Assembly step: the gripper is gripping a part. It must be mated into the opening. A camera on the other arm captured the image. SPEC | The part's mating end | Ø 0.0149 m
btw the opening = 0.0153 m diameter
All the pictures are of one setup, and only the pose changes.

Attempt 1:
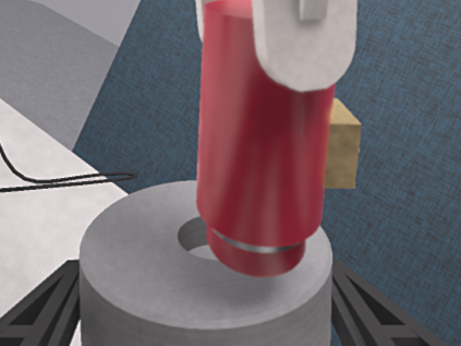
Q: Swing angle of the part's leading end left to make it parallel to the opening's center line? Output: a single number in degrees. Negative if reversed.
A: -3
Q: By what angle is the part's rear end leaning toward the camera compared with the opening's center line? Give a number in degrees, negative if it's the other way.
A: +7
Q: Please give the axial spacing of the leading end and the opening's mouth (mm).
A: 7.8 mm

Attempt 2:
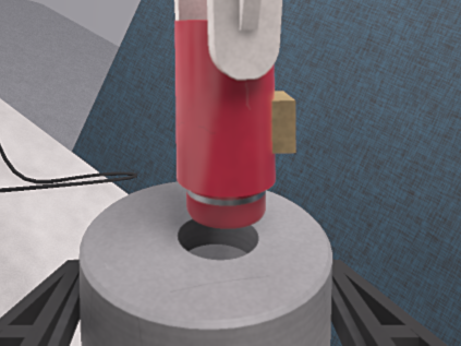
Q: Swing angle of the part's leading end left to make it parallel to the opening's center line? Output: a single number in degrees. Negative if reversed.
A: +1
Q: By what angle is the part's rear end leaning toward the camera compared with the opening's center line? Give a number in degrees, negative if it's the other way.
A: -3
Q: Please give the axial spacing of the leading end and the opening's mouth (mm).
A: 4.5 mm

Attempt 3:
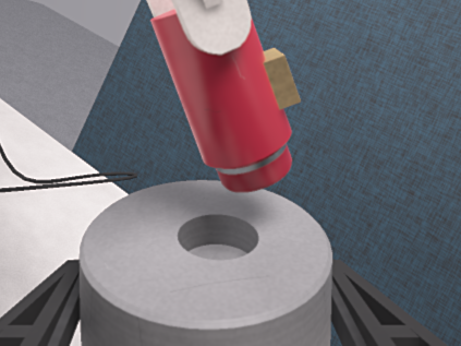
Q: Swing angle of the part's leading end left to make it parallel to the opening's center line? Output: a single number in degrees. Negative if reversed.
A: +20
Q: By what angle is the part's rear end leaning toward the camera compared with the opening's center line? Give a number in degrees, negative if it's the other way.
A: +4
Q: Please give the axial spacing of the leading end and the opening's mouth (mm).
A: 9.7 mm

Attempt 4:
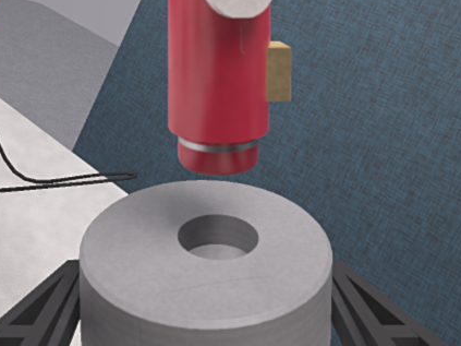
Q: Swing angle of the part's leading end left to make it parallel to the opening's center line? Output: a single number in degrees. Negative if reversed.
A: 0
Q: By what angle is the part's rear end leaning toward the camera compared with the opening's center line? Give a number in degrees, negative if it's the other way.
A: 0
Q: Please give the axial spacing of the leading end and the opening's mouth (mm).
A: 14.5 mm

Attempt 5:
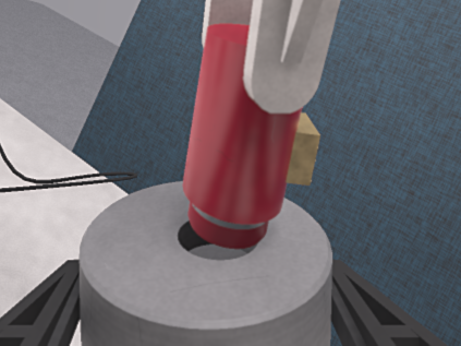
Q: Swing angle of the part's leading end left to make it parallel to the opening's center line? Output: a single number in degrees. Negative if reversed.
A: -9
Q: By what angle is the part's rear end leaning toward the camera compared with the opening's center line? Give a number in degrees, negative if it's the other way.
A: +6
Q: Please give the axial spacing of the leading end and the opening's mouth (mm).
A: 2.7 mm

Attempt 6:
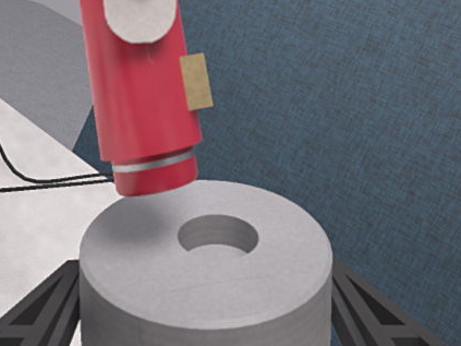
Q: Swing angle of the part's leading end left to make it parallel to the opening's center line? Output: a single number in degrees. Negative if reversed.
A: +10
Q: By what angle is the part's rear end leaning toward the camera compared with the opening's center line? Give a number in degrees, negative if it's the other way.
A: -13
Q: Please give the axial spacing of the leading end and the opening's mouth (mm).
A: 11.0 mm

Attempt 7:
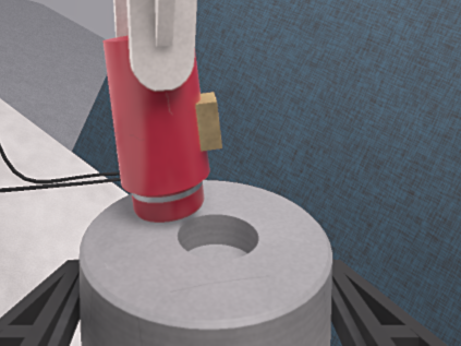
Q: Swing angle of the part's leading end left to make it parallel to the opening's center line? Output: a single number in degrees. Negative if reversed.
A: +7
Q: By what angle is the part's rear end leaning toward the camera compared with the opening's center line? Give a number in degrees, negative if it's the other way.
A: -2
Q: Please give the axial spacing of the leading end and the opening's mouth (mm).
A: 1.0 mm

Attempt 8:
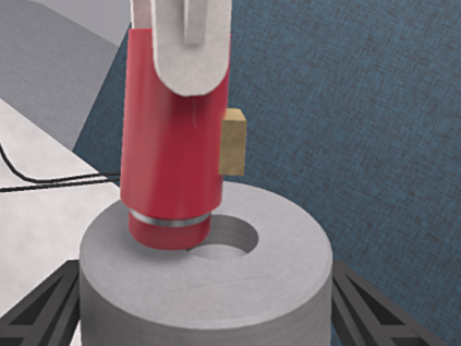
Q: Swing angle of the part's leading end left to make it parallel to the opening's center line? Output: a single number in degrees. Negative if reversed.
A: -3
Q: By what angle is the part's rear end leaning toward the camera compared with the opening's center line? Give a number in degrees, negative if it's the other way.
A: -3
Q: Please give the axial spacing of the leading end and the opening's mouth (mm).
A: 2.6 mm
